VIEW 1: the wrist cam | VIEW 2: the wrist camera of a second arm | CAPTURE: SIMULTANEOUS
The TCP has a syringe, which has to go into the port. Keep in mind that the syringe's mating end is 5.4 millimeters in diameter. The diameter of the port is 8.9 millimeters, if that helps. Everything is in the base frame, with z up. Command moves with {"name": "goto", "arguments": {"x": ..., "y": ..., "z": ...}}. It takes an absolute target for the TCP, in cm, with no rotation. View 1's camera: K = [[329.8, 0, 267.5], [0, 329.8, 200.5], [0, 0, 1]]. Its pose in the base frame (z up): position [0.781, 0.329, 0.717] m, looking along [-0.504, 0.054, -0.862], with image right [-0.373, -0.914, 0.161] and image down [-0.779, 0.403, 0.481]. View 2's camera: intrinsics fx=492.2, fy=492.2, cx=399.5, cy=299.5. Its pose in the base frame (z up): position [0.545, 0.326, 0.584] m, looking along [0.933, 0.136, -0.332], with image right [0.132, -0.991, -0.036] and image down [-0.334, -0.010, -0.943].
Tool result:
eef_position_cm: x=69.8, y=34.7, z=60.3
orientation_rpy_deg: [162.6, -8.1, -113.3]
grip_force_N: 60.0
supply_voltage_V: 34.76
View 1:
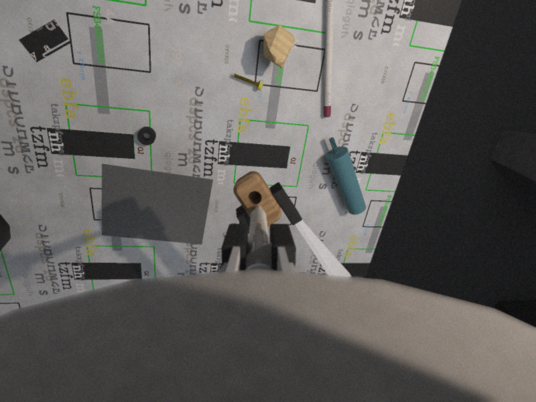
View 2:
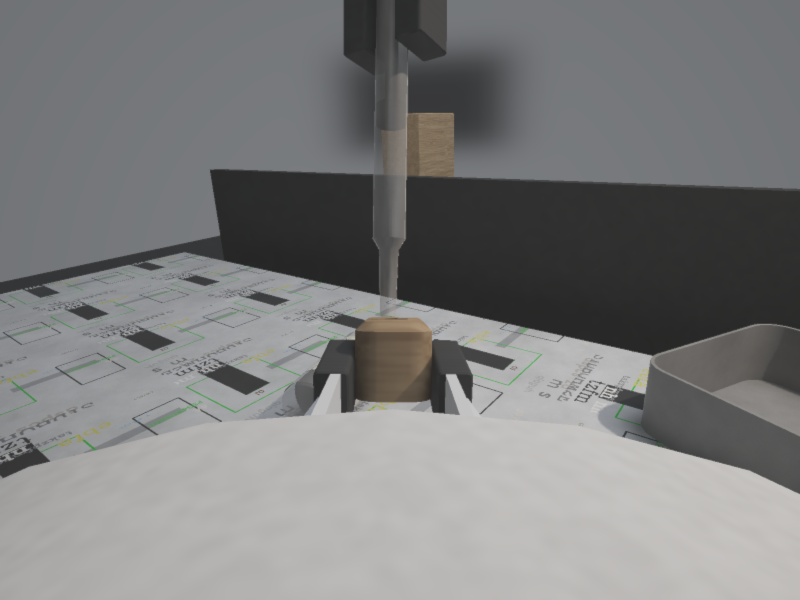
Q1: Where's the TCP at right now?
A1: x=69.8, y=34.7, z=60.3
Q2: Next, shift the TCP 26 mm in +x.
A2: {"name": "goto", "arguments": {"x": 72.4, "y": 34.7, "z": 60.3}}
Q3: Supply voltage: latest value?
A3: 34.76 V
